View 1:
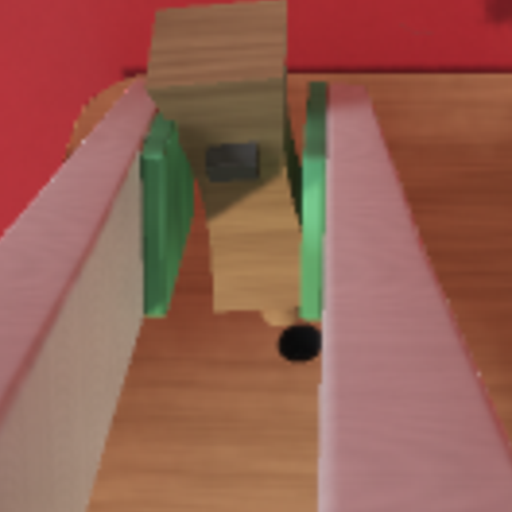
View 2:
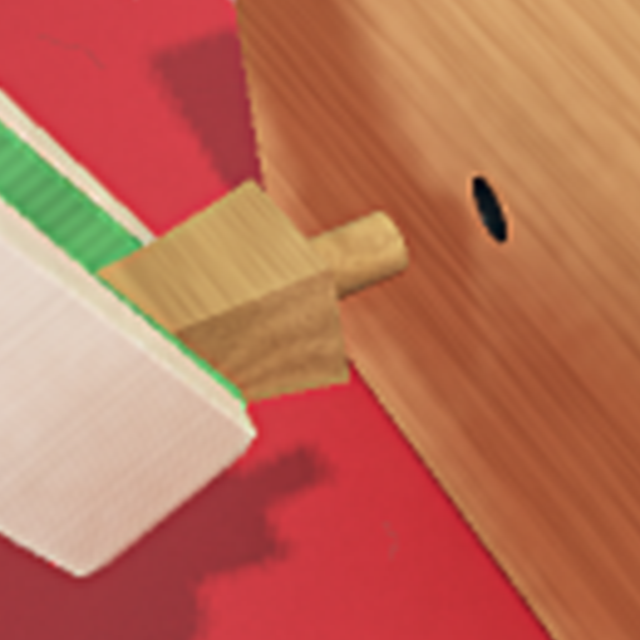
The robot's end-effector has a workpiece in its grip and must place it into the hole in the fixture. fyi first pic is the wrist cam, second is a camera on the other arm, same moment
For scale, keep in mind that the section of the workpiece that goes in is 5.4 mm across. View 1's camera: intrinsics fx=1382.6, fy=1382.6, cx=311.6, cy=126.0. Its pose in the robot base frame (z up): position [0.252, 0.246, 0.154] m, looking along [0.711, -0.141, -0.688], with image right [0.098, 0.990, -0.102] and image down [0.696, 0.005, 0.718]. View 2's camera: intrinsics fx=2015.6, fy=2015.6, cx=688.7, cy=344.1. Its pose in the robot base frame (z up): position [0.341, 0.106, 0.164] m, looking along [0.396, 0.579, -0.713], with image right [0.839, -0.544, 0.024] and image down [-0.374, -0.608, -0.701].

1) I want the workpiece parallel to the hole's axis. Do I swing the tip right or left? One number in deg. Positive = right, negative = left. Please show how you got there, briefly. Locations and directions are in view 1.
Tip at (283, 309)
30 mm back along its center line: (242, 144)
If it were straight, that would be at (251, 142)
The difference has a component of 9.3 px left
At about 9.29 px/mm, that's 9.3 / 9.29 = 1.0 mm
Its back end leans asin(1.0 / 30) = 2° that way, so its tip points right
So: -2
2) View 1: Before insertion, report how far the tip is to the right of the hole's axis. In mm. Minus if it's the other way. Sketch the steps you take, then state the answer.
Tip at (283, 309), hole at (300, 342)
Gap along the axis ≈ 9.4 mm
Pushed straight in, it lands at (291, 354)
Its miss has a component of 11.2 px left
Scale that way ≈ 7.79 px/mm
Offset = 11.2 / 7.79 = 1.4 mm
So: -1.4
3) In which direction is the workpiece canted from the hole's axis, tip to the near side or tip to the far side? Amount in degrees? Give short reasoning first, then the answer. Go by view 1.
If it were straight, the workpiece would be seen about 37° from end-on
It's seen about 37° from end-on
Its back end leans 37 - 37 = 0°
So: 0°
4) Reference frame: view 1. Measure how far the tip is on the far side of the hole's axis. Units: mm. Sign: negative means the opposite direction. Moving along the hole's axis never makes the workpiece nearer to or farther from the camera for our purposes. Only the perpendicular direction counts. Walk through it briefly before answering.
View 1: tip at (283, 309), hole at (300, 342)
View 2: tip at (392, 241), hole at (489, 210)
Let g be the gap along the axis, d the offset away from view 1's camera, and s the offset to the right in view 1
s ≈ -1.4 mm
In view 1 it looks 4.4 mm out along the axis: 0.59 g + 0.81 d + 0.01 s = 4.4
In view 2 it looks 8.2 mm out along the axis: 0.94 g + 0.17 d + 0.29 s = 8.2
Solving: g = 9.4 mm, d = -1.4 mm
So: -1.4
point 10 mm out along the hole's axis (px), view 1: (292, 295)
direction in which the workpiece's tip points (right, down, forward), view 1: [0.13, 0.69, 0.71]
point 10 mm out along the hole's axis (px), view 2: (382, 252)
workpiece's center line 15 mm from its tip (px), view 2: (221, 312)
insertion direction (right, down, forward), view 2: [0.84, -0.37, 0.40]
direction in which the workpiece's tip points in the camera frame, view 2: [0.82, -0.39, 0.42]
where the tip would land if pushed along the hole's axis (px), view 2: (494, 201)
